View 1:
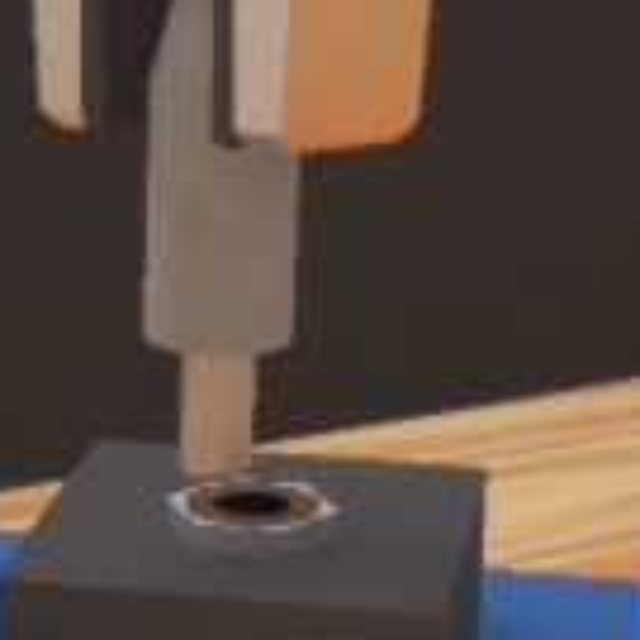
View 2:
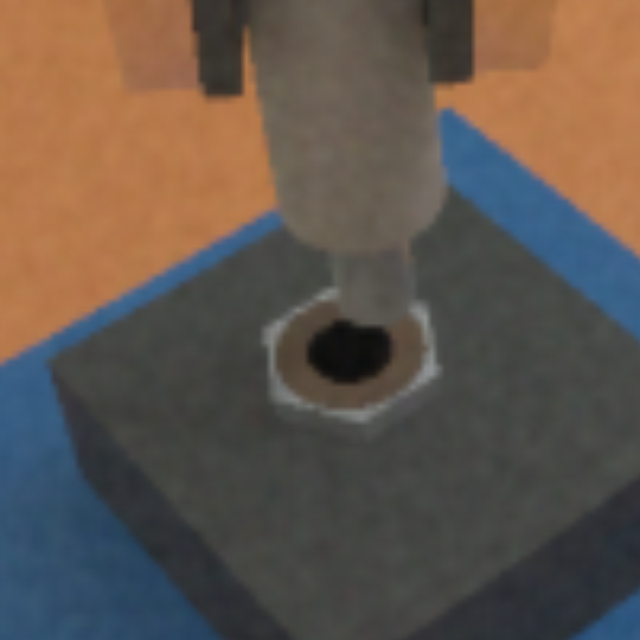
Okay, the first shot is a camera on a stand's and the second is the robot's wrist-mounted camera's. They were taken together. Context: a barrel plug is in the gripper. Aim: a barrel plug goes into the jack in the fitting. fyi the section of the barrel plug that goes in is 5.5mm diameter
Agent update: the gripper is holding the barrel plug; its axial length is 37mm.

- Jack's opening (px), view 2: (350, 351)
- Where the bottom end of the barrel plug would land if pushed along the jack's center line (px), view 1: (213, 503)
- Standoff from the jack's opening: 2.3 mm
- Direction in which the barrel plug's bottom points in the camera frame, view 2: [0.12, 0.81, 0.58]
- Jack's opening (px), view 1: (252, 504)
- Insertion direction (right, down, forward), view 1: [0.00, 0.95, 0.32]
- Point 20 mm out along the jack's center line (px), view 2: (320, 142)
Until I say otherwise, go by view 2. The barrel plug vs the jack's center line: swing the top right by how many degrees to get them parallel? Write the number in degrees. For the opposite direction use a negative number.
1
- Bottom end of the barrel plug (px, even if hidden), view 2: (377, 305)
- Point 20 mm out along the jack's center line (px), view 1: (258, 248)
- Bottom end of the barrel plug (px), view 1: (214, 474)
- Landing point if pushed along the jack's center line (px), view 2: (380, 326)
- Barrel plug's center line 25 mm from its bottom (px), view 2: (337, 30)
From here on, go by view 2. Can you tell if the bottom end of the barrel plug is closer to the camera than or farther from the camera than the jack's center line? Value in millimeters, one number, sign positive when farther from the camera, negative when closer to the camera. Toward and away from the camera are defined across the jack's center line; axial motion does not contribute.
1.9
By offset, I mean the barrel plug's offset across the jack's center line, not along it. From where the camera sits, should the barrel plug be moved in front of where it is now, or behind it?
in front
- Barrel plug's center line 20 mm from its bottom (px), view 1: (221, 218)
